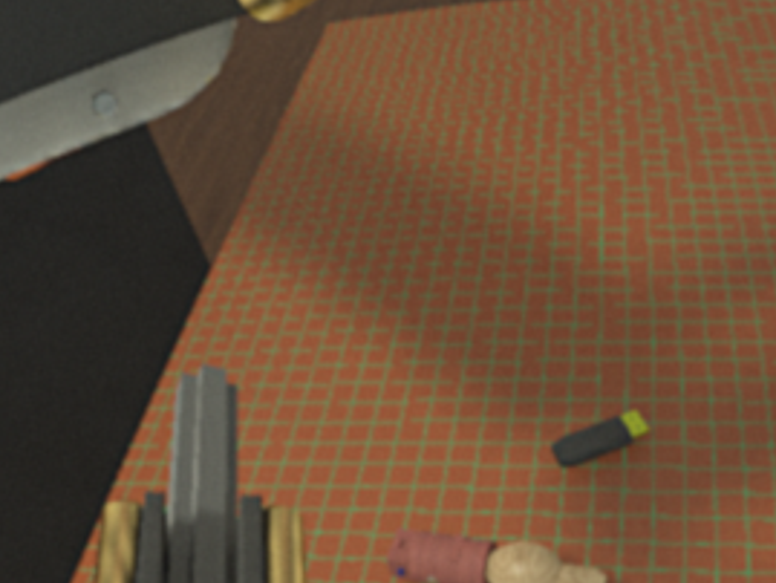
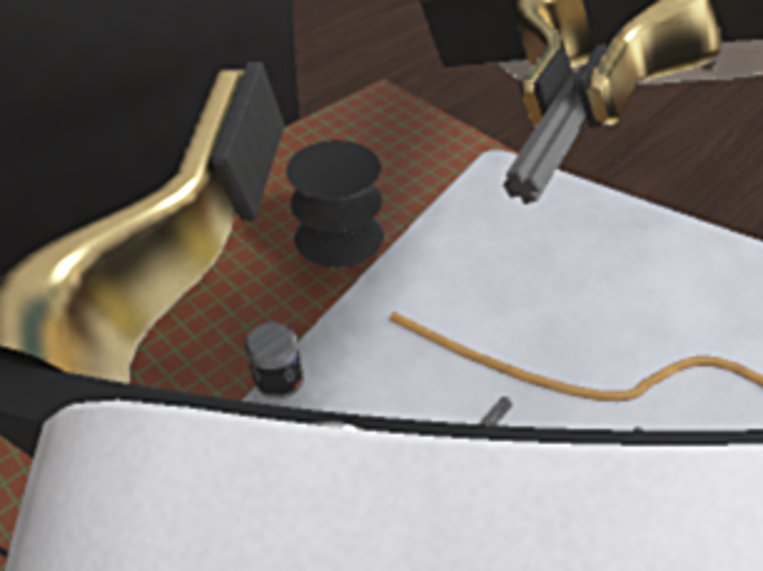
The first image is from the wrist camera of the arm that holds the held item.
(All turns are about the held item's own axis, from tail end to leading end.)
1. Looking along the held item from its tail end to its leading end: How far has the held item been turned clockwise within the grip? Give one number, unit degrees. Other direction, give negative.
14
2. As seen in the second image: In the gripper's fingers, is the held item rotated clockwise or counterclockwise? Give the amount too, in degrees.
counterclockwise, 14°
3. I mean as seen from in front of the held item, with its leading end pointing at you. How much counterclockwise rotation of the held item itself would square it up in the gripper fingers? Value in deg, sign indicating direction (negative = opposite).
-14
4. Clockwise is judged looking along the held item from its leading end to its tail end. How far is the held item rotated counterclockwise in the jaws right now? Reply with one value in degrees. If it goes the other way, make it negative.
14
